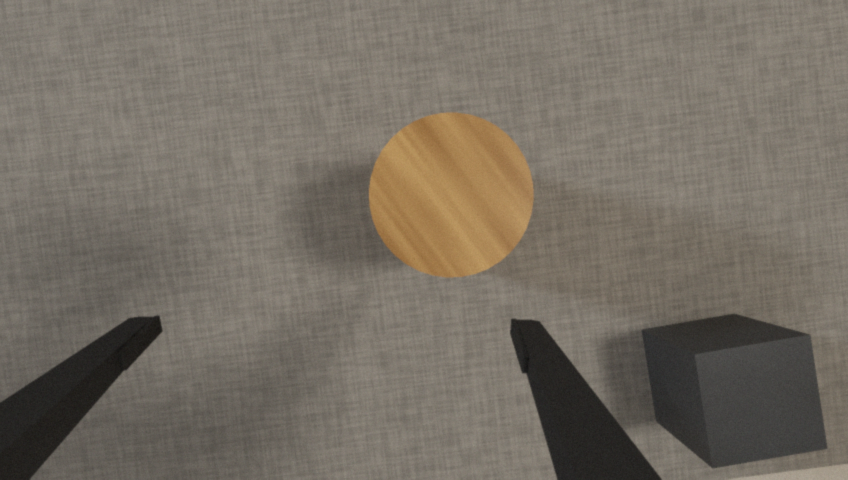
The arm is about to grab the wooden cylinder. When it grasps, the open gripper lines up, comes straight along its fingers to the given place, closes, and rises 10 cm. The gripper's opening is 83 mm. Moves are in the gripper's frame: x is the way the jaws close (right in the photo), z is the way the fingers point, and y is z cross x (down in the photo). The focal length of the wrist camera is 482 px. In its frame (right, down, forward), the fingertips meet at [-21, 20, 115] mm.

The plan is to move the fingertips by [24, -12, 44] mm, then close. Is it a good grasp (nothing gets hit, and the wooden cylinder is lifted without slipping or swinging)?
Yes
